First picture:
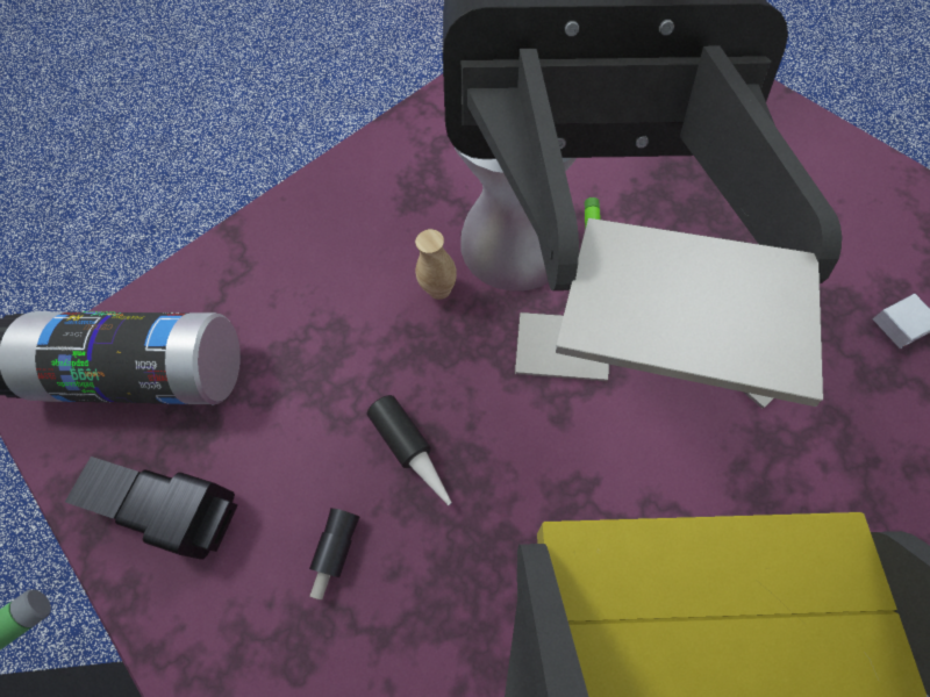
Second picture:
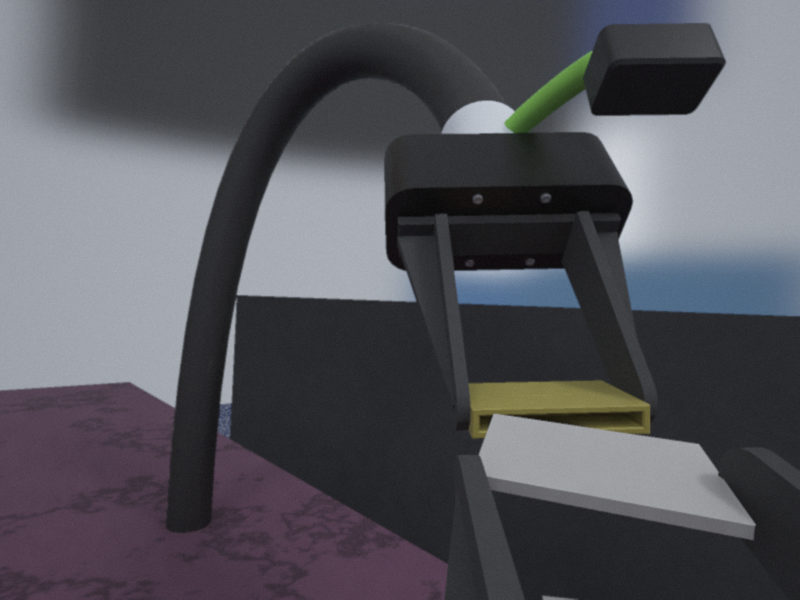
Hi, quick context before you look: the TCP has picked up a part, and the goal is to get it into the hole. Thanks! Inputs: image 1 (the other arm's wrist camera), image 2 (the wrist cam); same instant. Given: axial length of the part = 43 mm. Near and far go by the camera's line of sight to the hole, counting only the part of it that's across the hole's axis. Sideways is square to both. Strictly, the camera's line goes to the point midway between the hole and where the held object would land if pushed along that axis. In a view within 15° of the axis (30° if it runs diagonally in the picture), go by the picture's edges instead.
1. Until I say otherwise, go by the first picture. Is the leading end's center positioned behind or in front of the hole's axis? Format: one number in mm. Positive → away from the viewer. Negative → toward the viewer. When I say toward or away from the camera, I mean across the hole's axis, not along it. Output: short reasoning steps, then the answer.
The first picture: leading end at (681, 375), hole at (694, 522)
The second picture: leading end at (590, 433), hole at (561, 421)
Let g be the gap along the axis, d the offset away from the first picture's camera, and s the offset to the right in the first picture
s ≈ 3.8 mm
In the first picture it looks 31.4 mm out along the axis: 0.98 g - 0.18 d = 31.4
In the second picture it looks -3.0 mm across the axis (down is positive): 0.94 d + 0.35 s = -3.0
Solving: g = 31.2 mm, d = -4.6 mm
=> -4.6

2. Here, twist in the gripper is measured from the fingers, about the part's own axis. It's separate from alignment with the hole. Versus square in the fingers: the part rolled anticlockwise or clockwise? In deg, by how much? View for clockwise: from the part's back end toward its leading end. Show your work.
Across its leading end, its midline runs from (555, 349) to (819, 403)
Square in the fingers, that would run from (556, 345) to (815, 408)
So it's rolled about 4° clockwise
=> Clockwise, 4°

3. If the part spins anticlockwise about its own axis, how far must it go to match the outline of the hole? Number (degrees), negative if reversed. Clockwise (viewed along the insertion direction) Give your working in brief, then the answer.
Across its leading end, its midline runs from (555, 349) to (819, 403)
Matched to the hole, that would run from (556, 344) to (814, 408)
So it's rolled about 5° clockwise
=> 5

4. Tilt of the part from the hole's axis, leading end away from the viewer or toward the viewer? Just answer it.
Toward

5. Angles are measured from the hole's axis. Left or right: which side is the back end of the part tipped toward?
Right

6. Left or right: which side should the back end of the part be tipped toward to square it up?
Left
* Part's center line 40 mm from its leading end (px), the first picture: (696, 246)
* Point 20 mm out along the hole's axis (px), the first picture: (675, 431)
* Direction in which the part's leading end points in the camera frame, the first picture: [-0.28, 0.81, -0.51]
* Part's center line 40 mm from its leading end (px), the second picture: (601, 498)
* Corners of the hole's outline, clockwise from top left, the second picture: (479, 416), (643, 412), (643, 427), (479, 431)
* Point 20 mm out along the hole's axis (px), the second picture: (582, 439)
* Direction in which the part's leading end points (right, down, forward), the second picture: [0.28, -0.10, 0.95]
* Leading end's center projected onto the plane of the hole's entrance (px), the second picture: (556, 406)
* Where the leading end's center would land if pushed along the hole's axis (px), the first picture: (713, 515)
